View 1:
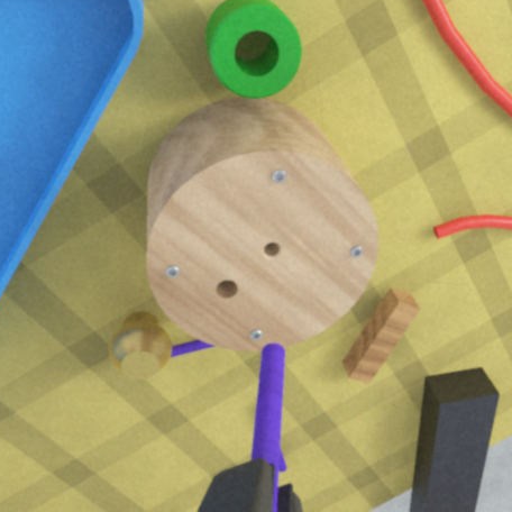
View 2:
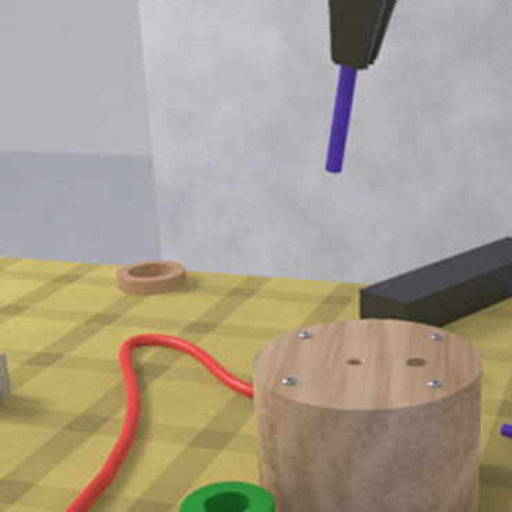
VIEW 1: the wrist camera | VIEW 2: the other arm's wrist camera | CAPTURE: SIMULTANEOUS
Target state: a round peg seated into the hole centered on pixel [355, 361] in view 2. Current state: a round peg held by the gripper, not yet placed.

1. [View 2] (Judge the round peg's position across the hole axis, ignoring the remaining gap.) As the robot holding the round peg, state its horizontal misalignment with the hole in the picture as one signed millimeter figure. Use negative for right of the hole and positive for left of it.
+5.4 mm

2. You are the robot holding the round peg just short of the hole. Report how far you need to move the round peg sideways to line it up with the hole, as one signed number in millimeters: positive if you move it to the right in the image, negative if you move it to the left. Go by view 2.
+5.4 mm

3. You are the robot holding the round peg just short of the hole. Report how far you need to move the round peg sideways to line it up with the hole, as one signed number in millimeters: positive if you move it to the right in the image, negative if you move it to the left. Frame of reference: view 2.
+5.4 mm

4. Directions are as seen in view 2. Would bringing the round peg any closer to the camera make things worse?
Yes

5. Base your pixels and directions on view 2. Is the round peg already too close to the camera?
Yes

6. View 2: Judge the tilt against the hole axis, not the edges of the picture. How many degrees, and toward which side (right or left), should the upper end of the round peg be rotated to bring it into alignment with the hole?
10° to the left

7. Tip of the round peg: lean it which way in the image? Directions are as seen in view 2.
Right

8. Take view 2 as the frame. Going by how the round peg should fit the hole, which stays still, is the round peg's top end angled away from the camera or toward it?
The top end is angled 8 degrees toward the camera.
